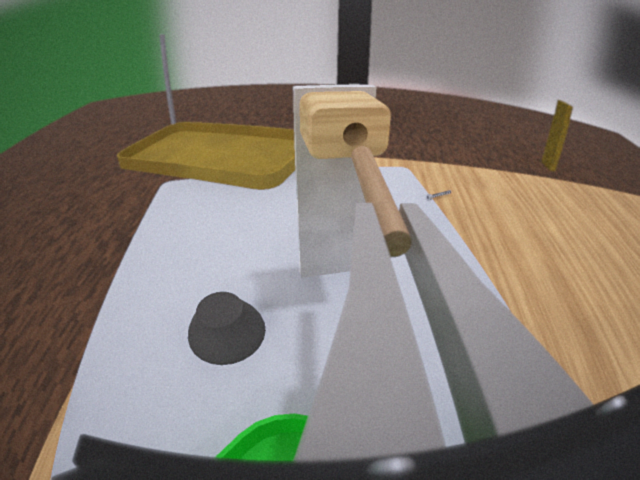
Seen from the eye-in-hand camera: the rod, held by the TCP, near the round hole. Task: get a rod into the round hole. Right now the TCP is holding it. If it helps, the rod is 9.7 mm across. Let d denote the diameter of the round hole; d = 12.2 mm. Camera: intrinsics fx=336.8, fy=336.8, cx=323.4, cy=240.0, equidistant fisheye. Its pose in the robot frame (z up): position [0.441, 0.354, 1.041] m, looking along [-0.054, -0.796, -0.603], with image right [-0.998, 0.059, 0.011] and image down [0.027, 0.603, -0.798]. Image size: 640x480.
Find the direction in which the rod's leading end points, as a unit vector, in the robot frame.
[-0.01, -1.00, -0.03]
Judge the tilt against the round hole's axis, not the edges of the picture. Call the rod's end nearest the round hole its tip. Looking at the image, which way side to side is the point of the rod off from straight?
Right
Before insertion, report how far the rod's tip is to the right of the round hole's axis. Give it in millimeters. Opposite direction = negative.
2.1
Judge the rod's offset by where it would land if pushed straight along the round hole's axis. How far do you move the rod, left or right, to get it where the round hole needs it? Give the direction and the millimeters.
2.1 mm left
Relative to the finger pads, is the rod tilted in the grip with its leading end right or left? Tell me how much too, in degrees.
0.0 degrees
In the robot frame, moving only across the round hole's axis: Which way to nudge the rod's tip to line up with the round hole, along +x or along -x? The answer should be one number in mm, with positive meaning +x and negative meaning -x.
2.2
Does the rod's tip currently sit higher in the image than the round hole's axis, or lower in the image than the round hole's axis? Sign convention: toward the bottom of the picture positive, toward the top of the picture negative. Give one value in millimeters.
9.1
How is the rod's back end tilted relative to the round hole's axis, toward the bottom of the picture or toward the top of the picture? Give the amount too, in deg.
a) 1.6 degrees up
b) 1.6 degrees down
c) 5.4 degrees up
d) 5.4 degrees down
a
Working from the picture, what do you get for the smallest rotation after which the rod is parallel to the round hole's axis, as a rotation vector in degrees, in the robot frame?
[-1, 0, 9]
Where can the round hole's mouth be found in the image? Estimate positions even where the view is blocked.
(355, 134)
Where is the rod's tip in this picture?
(361, 155)
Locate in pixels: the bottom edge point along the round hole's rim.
(354, 146)
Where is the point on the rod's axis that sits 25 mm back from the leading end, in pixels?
(370, 178)
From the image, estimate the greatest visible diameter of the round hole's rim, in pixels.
26
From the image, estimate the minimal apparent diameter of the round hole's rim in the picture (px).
23
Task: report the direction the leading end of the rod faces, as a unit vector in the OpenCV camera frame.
[-0.05, -0.58, 0.81]
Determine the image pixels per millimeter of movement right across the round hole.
2.1
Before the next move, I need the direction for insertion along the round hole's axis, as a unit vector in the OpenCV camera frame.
[-0.20, -0.59, 0.78]
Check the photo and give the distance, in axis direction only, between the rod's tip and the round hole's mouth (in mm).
4.4
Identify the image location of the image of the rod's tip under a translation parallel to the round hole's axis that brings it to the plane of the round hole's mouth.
(358, 152)
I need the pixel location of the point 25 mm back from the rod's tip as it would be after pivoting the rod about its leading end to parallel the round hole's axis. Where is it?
(380, 179)
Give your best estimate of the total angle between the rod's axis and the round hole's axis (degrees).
9.3
